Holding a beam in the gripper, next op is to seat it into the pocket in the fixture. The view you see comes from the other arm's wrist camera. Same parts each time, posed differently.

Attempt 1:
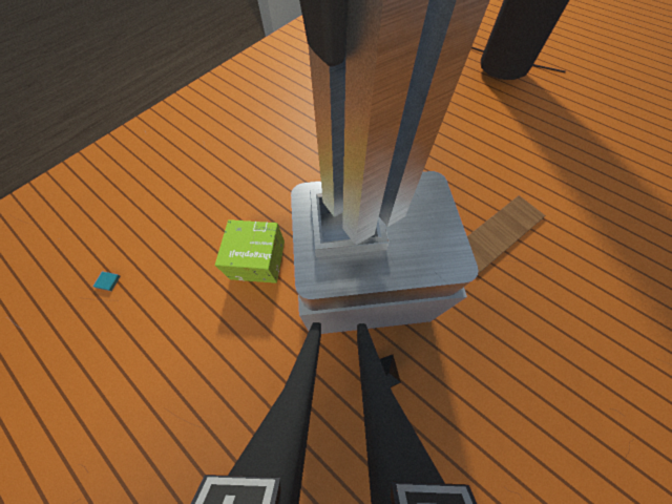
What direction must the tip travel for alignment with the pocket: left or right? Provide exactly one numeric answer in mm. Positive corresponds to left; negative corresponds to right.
8

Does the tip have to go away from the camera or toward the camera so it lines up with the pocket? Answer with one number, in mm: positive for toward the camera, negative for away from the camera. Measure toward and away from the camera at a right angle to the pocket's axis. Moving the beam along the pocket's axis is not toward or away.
-7

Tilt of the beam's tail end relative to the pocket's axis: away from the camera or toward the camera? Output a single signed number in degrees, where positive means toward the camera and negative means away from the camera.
0
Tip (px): (363, 209)
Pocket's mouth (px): (347, 214)
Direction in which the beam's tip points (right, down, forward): [0.01, 0.43, 0.90]

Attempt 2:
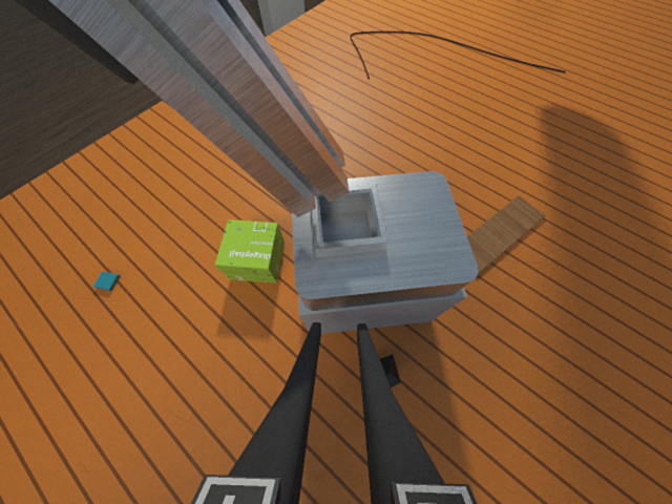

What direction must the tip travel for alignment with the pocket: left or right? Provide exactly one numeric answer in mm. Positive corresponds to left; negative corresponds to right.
-14

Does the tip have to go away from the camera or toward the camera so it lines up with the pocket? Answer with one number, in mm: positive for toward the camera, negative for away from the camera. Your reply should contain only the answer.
6

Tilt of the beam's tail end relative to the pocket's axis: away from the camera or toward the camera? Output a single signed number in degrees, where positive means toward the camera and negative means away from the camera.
-6
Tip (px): (321, 184)
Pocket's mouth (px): (347, 214)
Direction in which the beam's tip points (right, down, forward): [0.51, 0.44, 0.74]

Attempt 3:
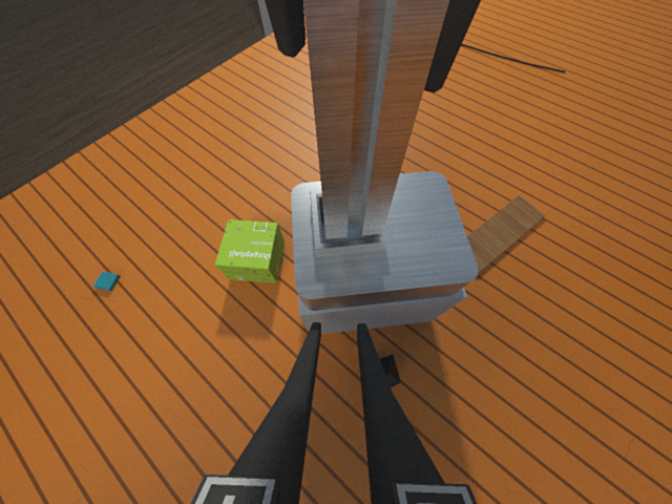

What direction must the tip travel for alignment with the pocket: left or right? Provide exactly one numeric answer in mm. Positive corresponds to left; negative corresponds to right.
2

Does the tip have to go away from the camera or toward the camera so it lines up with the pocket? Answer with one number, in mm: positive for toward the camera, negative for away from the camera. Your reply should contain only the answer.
-3

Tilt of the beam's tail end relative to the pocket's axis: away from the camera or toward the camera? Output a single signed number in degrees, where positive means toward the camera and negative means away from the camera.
0

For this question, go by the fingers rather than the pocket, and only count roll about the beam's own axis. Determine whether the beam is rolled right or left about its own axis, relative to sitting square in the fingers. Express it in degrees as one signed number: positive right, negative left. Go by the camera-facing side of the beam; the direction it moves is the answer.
29
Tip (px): (350, 212)
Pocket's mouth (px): (347, 214)
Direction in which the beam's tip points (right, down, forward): [0.01, 0.43, 0.90]

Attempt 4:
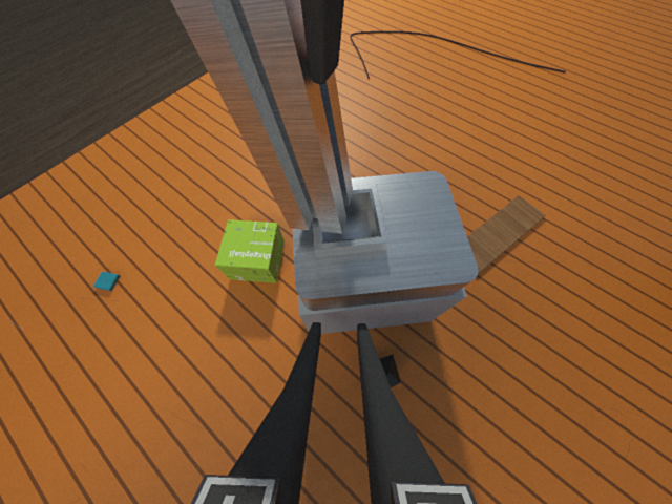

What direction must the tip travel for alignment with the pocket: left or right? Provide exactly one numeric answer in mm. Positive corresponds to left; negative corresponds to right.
-14

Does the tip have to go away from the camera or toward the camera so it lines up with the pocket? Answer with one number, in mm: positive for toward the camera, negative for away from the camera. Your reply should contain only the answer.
2

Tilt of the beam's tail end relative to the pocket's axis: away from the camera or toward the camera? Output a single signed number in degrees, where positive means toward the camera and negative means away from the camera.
-5

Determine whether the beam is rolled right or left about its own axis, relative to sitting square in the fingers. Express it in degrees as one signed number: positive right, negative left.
16
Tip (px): (322, 209)
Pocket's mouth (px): (347, 214)
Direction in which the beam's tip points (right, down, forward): [0.16, 0.50, 0.85]

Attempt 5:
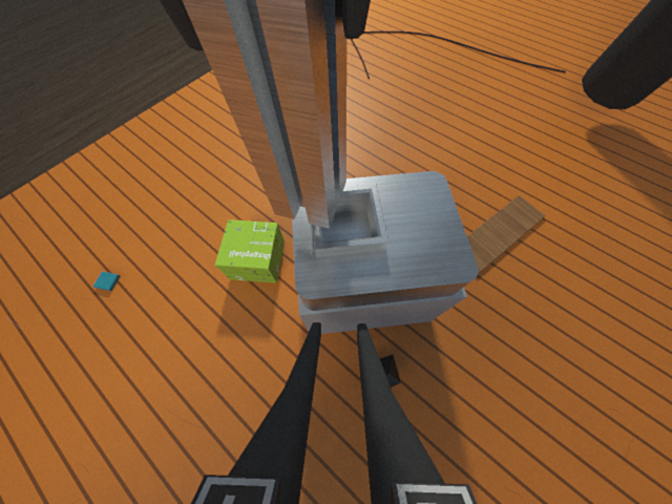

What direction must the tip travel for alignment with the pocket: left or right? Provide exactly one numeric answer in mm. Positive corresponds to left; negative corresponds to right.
-19

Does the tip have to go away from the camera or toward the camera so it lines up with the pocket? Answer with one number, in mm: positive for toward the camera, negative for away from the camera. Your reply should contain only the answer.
3

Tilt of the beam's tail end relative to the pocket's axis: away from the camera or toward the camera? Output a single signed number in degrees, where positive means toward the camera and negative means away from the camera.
1
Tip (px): (311, 198)
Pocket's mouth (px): (347, 214)
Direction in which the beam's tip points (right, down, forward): [0.03, 0.41, 0.91]

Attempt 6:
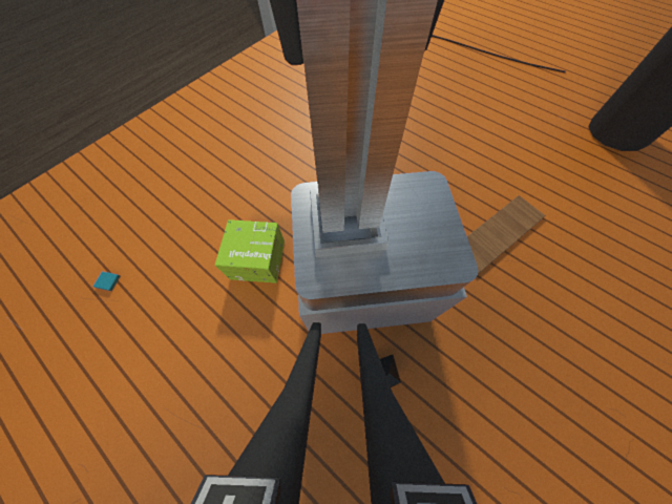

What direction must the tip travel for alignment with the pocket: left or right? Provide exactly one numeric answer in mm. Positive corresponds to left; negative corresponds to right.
0

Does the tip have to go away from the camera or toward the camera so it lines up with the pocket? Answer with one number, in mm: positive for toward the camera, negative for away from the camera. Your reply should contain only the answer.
0

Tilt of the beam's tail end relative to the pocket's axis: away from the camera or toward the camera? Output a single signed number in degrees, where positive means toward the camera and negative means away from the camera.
0

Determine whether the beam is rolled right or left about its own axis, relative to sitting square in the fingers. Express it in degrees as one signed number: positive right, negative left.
0
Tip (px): (347, 206)
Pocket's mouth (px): (347, 214)
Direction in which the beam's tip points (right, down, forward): [0.01, 0.43, 0.90]

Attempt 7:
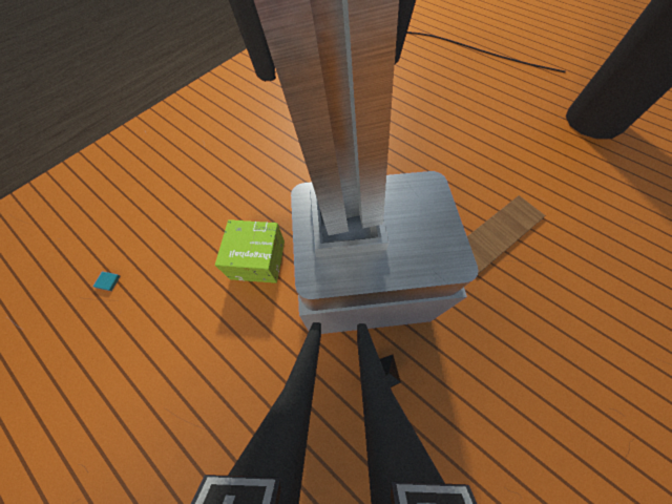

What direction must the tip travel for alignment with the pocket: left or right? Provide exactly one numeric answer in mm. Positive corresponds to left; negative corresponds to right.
2

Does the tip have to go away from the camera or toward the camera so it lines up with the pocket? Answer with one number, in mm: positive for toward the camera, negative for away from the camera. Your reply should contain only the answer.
2

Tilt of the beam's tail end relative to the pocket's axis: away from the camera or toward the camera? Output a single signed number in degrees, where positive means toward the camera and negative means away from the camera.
2

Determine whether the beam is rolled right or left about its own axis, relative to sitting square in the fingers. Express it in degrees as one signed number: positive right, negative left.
0
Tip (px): (350, 206)
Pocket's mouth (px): (347, 214)
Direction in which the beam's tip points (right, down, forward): [0.12, 0.41, 0.91]

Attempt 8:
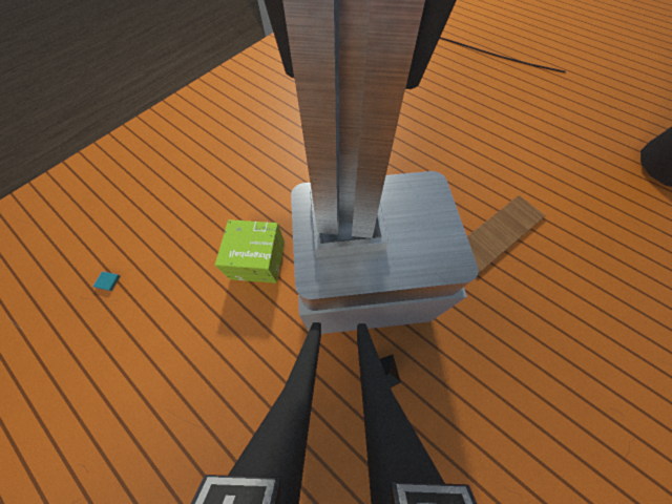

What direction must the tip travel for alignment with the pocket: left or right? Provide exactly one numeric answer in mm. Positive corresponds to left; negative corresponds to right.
0

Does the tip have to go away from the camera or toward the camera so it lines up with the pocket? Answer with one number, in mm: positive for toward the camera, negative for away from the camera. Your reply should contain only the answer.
0

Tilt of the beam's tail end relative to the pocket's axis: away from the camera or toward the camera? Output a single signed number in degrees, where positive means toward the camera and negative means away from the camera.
0

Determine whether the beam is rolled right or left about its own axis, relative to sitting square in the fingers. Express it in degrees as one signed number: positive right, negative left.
0
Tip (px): (347, 212)
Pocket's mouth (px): (347, 214)
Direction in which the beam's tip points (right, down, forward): [0.01, 0.43, 0.90]
